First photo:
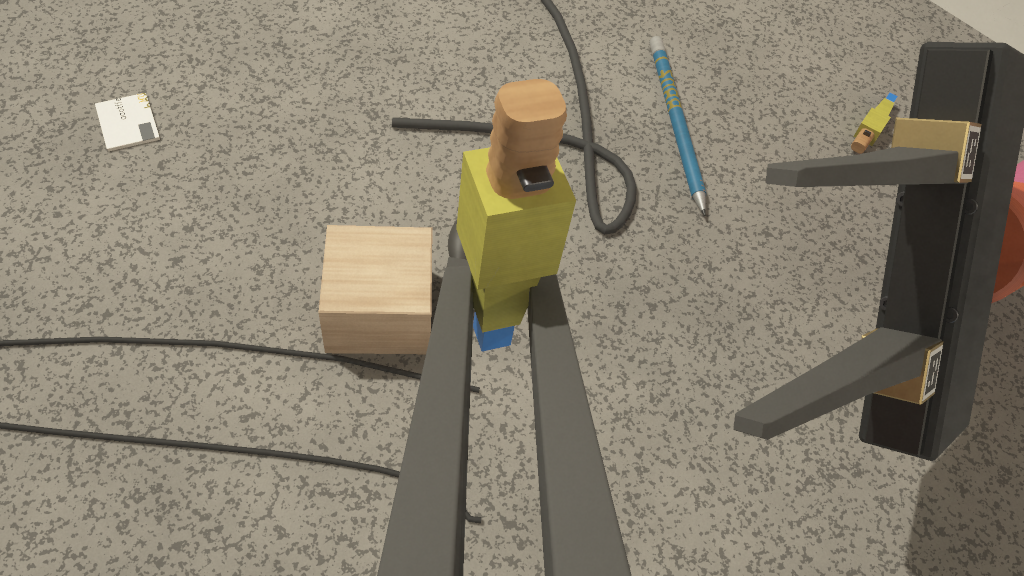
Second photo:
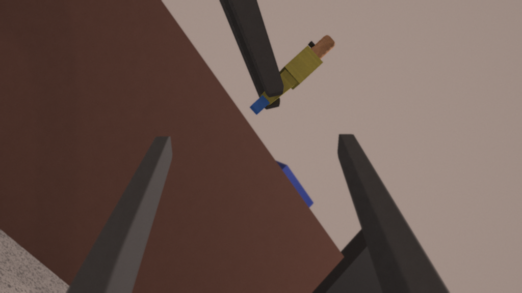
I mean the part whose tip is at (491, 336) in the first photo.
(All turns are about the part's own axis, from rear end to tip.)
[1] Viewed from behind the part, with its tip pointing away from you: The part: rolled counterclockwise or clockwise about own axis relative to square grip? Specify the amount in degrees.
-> 17 degrees counterclockwise
